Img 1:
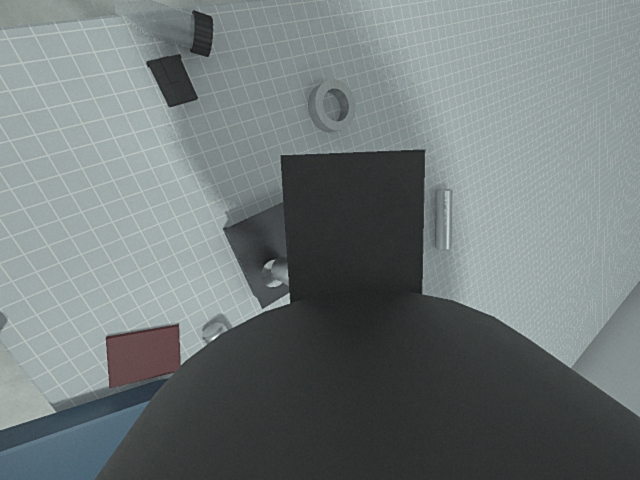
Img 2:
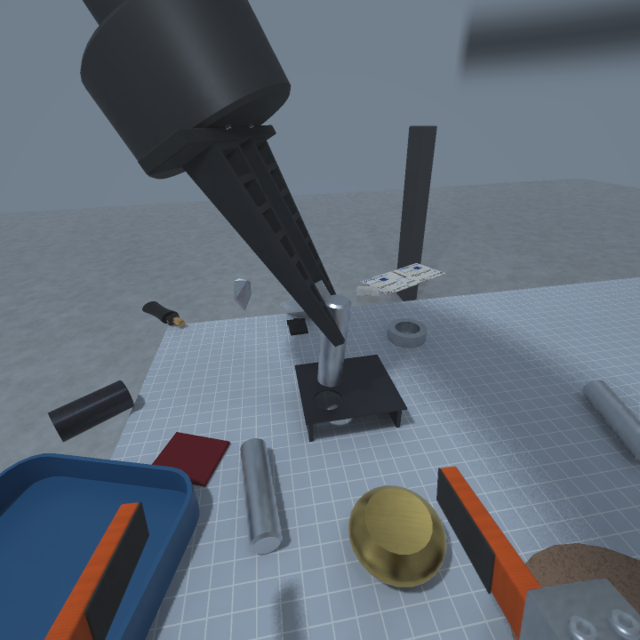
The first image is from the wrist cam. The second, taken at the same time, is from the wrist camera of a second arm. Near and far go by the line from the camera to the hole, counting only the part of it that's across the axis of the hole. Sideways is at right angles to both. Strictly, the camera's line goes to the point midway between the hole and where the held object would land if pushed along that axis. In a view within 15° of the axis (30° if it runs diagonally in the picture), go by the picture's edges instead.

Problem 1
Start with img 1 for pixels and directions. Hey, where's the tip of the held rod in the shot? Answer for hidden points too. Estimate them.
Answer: [281, 268]
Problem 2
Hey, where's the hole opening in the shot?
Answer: [274, 273]
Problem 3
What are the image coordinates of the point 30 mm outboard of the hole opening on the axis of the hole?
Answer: [292, 284]
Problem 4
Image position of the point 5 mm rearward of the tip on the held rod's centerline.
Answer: [284, 269]
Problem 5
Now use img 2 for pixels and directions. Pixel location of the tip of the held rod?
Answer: [329, 380]
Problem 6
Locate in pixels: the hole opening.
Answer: [327, 399]
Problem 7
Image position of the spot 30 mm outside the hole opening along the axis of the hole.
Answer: [327, 365]
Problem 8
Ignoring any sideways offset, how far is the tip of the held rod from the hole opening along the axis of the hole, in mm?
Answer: 12 mm
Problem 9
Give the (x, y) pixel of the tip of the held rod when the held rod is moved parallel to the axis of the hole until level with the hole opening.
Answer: [329, 393]
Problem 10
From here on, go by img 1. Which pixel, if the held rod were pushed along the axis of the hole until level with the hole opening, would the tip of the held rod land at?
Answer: [274, 264]
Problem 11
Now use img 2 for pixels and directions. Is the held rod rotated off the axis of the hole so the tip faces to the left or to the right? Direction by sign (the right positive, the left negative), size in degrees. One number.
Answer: -6
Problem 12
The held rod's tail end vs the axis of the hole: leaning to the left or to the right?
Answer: Right
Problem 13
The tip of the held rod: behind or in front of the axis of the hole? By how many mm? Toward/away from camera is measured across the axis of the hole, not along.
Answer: Behind, 7 mm
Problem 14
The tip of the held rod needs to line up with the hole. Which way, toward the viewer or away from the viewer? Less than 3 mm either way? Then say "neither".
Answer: Toward
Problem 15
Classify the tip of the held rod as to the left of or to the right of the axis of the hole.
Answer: Right
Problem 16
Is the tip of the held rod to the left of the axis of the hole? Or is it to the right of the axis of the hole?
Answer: Right
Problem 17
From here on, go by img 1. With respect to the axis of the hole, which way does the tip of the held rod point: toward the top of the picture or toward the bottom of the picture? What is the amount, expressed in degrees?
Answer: Down, 3°
